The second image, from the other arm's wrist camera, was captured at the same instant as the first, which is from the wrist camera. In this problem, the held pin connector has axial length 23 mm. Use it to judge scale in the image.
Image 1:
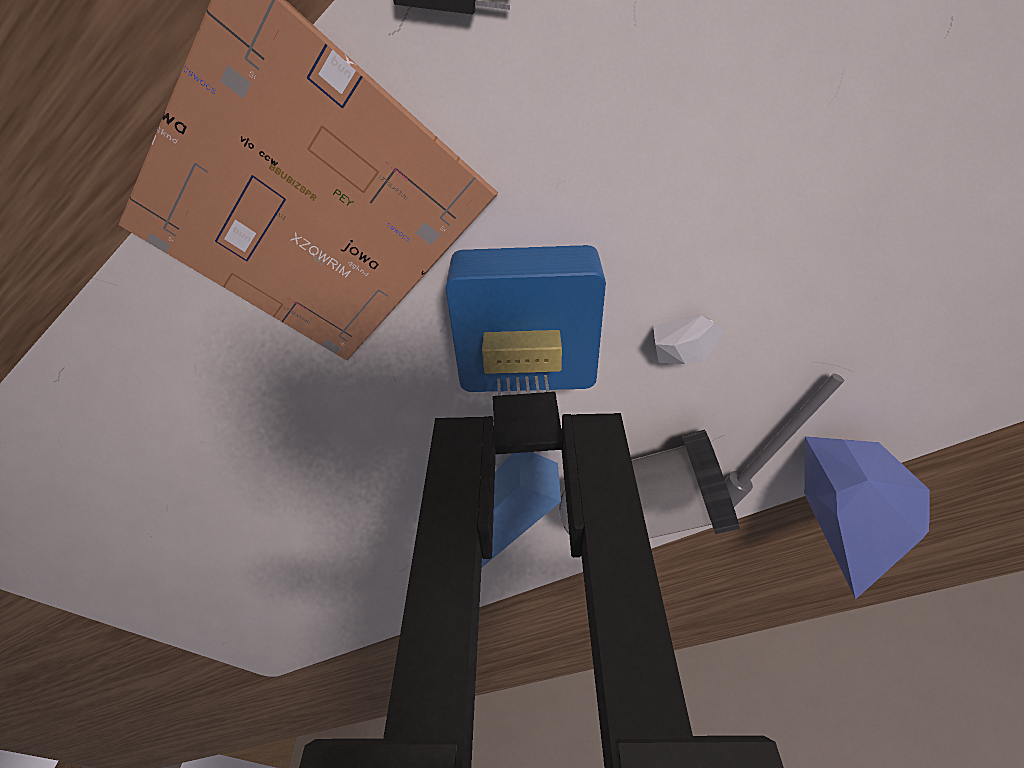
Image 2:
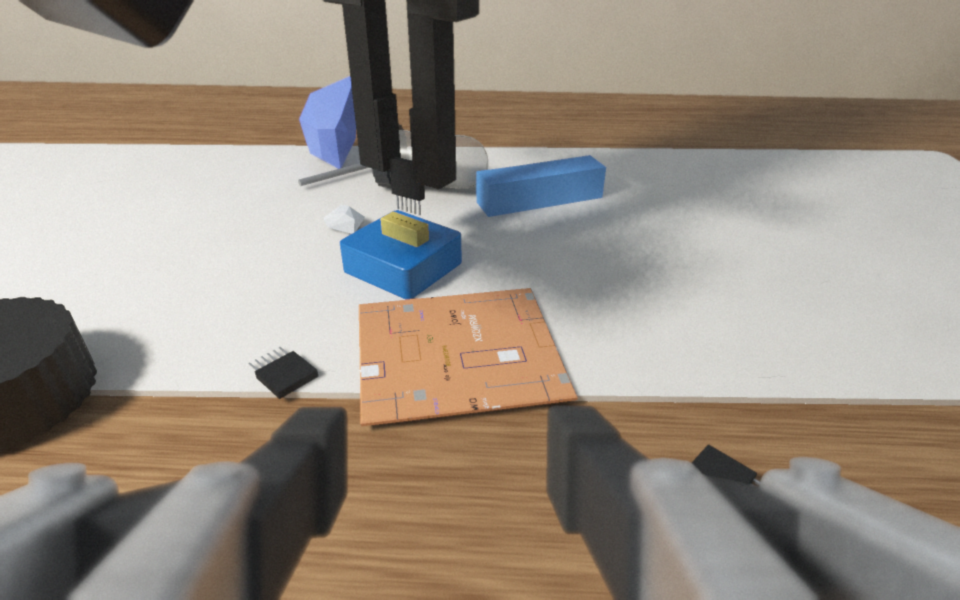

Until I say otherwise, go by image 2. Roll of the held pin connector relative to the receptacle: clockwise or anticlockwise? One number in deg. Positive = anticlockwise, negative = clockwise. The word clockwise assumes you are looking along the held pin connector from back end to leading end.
0
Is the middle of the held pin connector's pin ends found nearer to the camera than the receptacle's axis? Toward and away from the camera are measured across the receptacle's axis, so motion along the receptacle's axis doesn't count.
No
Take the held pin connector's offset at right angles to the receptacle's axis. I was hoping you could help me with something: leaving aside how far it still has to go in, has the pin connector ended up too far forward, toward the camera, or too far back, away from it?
back
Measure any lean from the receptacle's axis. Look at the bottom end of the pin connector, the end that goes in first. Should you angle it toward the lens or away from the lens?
away
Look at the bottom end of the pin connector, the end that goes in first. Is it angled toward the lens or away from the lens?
toward
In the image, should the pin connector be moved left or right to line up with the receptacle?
Left
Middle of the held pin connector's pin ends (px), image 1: (522, 377)
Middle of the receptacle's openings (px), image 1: (522, 361)
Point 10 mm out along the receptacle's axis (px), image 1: (522, 386)
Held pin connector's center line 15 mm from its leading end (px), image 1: (526, 421)
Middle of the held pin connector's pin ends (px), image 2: (408, 212)
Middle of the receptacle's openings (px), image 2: (404, 220)
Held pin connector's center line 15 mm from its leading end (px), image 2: (407, 179)
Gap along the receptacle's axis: 3.0 mm
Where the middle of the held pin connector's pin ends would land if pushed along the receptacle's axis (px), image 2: (409, 218)
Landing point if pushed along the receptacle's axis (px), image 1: (521, 370)
